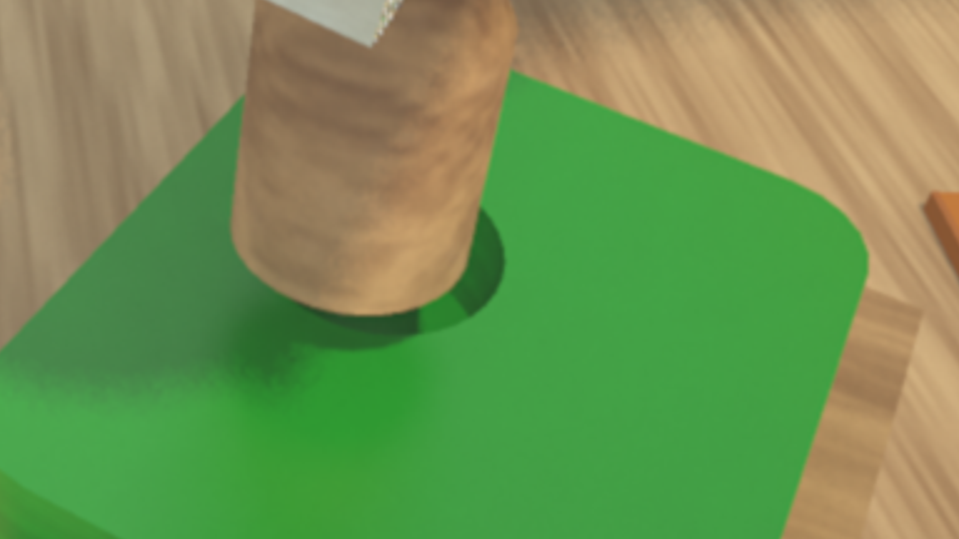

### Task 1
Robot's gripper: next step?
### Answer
Swing the held figure's back end 4 degrees nearer to the camera, pivoting on its lower end. Move the held figure 2 mm to the right and 8 mm further from the camera. Then push it straight in.
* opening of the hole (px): [379, 241]
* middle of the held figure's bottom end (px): [349, 237]
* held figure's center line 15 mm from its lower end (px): [377, 68]
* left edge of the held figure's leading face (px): [239, 217]
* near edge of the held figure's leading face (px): [333, 311]
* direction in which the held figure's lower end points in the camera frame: [-0.11, 0.81, 0.57]
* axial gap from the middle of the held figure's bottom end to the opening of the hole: 7 mm
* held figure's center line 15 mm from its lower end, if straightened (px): [378, 78]
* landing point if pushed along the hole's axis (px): [336, 302]
